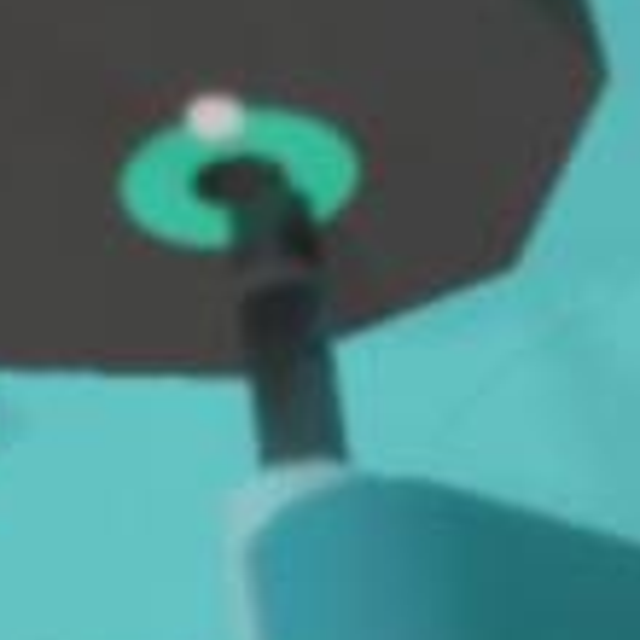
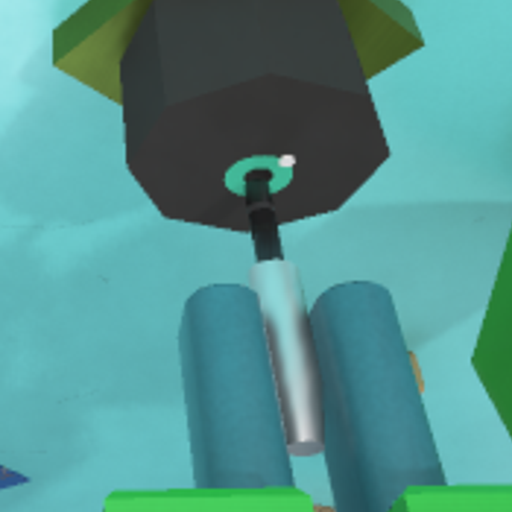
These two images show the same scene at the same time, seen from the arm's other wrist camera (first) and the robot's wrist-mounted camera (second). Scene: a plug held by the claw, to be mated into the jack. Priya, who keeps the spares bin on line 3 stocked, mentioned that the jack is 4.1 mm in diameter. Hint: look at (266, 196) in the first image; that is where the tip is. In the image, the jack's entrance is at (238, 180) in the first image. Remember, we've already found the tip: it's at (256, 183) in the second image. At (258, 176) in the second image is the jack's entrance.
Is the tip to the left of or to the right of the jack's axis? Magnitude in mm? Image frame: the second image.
Left, 0.5 mm
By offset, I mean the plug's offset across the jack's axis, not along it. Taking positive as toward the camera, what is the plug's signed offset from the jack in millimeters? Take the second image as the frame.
-1.4 mm
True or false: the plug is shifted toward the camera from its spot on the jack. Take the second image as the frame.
False
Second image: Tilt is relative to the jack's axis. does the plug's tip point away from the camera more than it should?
yes
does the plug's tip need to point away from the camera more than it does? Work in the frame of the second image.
no
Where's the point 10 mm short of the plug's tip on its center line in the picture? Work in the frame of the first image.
(297, 413)
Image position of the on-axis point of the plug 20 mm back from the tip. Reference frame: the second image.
(280, 317)
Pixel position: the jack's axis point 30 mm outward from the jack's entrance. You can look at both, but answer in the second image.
(301, 393)
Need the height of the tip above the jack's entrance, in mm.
0.2 mm
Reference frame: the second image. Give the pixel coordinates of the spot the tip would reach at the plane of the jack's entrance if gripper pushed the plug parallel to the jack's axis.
(255, 182)
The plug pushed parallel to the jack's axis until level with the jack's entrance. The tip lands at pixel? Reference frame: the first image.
(266, 192)
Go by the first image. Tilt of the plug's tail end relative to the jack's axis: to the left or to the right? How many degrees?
Left, 1.5°
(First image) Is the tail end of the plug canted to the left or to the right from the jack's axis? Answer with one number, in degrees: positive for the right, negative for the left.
-1.5
